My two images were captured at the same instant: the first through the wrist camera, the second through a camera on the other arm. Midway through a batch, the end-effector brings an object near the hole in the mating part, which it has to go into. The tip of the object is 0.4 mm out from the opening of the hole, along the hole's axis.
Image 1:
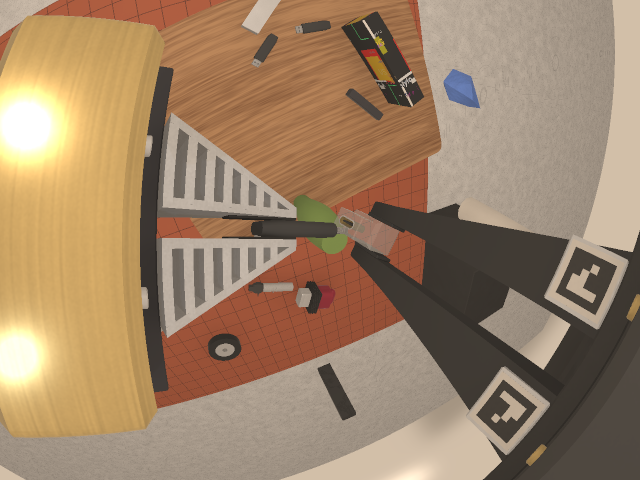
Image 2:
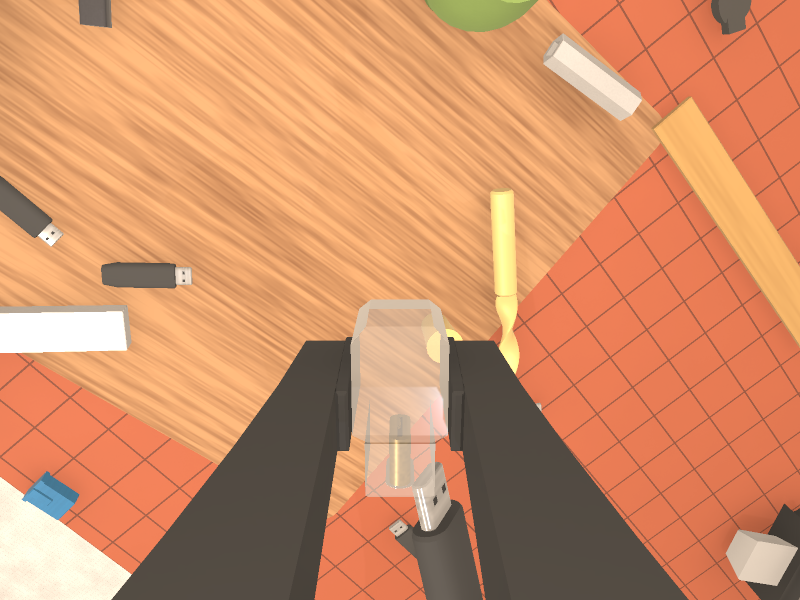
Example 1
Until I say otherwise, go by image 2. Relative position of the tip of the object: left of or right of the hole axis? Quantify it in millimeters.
4.0 mm right

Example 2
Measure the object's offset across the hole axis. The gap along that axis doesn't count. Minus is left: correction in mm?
-4.0 mm

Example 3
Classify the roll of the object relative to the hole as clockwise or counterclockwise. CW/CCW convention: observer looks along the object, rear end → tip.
Counterclockwise

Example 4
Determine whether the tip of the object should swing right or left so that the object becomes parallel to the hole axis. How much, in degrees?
13 deg right

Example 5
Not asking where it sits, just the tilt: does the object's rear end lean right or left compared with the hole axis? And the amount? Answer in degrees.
13 deg right

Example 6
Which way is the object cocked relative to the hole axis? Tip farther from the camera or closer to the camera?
Farther

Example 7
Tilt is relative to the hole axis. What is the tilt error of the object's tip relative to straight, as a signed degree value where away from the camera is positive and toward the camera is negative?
+4°
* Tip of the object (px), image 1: (341, 230)
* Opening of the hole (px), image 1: (346, 222)
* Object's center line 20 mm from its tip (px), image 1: (301, 229)
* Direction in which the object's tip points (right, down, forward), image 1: [0.79, 0.00, 0.61]
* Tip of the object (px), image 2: (427, 473)
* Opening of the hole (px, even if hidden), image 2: (400, 470)
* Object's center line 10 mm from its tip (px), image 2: (441, 535)
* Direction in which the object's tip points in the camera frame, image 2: [-0.22, -0.96, -0.15]
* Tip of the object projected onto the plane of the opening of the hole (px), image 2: (427, 471)
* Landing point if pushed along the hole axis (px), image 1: (342, 231)

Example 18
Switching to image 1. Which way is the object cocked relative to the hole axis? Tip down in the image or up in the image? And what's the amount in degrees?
13 deg up

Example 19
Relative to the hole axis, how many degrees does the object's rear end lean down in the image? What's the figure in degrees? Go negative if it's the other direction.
13
